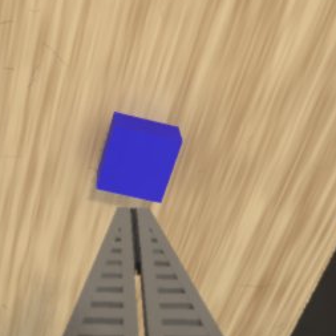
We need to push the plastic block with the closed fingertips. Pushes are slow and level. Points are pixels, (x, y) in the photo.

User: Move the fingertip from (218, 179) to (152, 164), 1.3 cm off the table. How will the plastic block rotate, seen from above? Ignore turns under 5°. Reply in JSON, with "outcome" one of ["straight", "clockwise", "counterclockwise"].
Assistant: {"outcome": "straight"}
